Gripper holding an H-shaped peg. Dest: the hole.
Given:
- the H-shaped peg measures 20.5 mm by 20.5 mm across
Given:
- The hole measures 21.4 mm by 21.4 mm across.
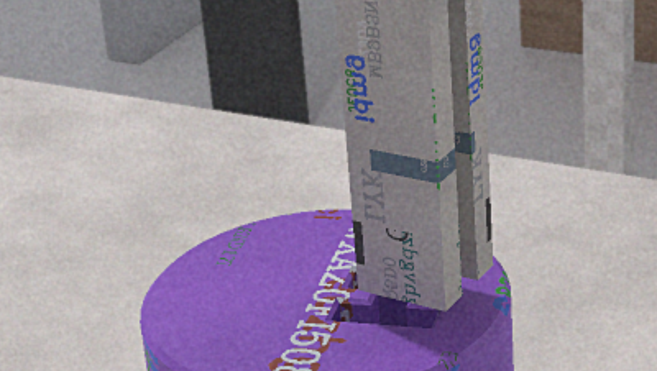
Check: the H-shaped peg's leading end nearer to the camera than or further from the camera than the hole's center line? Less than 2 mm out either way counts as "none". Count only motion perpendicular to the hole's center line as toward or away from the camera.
Nearer
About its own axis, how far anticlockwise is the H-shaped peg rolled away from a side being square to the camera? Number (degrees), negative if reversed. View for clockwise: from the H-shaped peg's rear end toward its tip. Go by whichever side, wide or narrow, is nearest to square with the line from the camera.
-31
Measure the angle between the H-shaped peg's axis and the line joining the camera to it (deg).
60°
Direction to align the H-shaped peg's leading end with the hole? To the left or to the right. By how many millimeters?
Left, 7 mm
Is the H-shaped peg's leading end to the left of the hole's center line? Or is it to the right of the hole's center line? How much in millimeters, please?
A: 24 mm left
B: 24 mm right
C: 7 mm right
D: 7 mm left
C
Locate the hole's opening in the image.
[391, 296]
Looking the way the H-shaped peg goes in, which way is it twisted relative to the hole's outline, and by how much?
Clockwise, 17°
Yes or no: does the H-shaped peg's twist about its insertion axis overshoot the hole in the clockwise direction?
Yes
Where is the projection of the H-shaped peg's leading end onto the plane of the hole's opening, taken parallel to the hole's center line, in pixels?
[427, 304]
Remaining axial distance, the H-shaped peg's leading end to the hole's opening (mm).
7 mm
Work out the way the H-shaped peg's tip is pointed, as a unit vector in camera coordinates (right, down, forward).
[0.11, 0.88, 0.47]
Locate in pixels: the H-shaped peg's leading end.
[425, 277]
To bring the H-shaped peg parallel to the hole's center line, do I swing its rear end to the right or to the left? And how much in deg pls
0°
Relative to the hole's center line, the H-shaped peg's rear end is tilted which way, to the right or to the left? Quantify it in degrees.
0°
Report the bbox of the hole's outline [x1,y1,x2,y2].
[332, 268, 449, 326]
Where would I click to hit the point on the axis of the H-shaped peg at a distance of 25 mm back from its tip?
[419, 170]
